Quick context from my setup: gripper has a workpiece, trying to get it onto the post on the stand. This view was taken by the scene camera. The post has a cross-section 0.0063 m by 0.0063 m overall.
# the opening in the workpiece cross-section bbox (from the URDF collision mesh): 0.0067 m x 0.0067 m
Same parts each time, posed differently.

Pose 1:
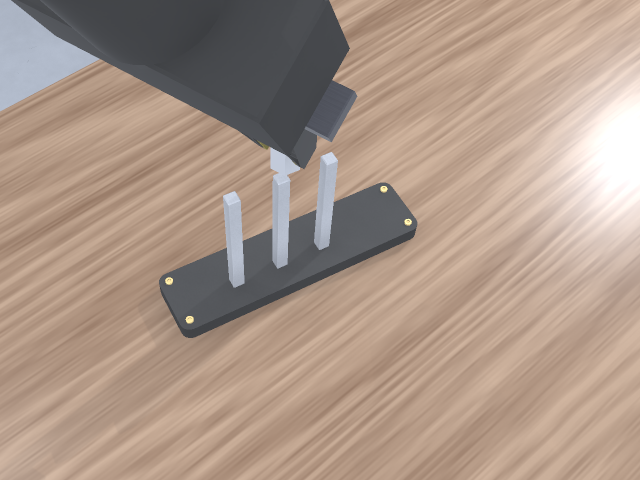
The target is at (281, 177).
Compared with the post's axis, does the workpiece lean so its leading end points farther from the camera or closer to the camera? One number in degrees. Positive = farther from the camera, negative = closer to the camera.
0.0
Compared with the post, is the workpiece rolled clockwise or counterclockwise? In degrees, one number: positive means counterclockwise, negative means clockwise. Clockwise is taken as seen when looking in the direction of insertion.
-0.6
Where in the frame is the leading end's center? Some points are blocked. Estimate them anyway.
(285, 163)

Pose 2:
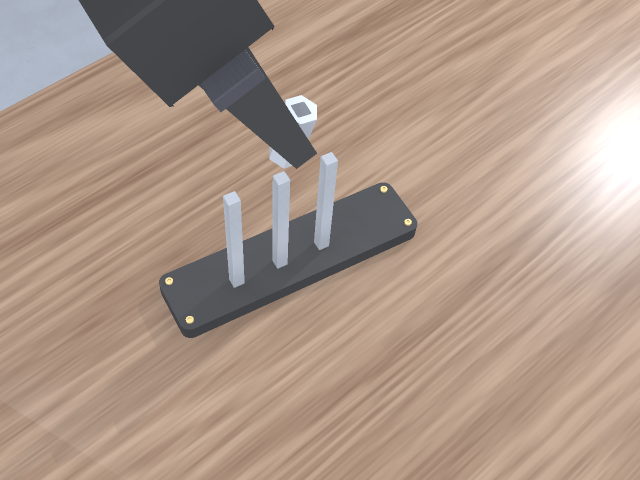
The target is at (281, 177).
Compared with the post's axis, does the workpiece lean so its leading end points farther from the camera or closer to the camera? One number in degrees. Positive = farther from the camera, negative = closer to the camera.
+3.0
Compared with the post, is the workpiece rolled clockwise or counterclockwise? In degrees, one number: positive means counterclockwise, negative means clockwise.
+1.1
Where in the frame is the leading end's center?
(284, 154)

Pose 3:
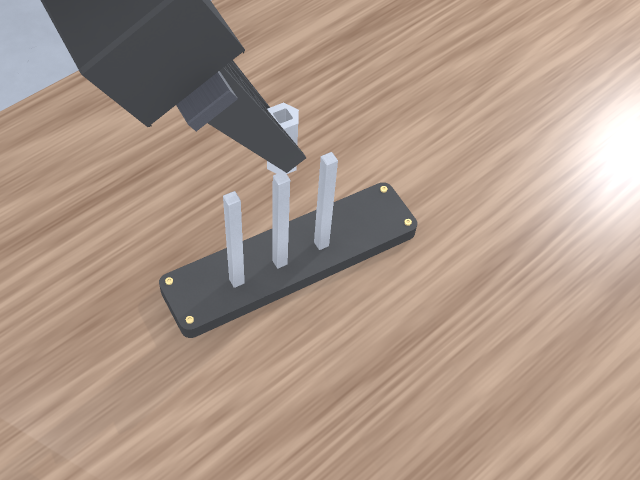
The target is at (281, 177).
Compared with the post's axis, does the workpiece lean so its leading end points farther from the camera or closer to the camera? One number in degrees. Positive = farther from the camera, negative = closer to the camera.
0.0
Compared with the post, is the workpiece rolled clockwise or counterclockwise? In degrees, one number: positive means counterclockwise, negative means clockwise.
0.0
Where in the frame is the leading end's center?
(282, 163)

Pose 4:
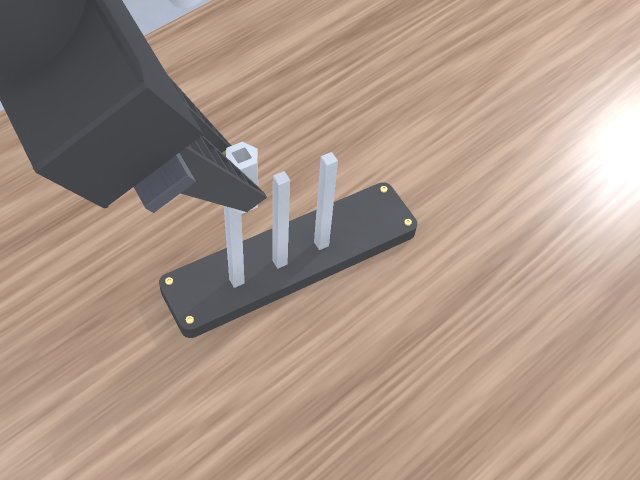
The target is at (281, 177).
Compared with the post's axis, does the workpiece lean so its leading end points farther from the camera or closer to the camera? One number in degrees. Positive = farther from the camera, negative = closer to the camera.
0.0
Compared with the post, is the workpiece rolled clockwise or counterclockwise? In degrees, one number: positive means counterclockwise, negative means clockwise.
+1.0
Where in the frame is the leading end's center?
(243, 200)

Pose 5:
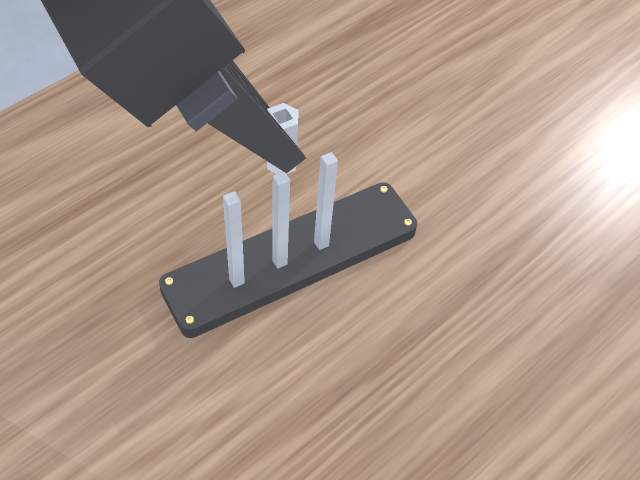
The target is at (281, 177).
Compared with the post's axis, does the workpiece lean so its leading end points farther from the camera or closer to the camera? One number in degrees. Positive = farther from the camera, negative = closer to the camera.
0.0
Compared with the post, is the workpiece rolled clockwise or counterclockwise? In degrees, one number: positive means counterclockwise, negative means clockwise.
0.0
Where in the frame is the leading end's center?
(281, 163)
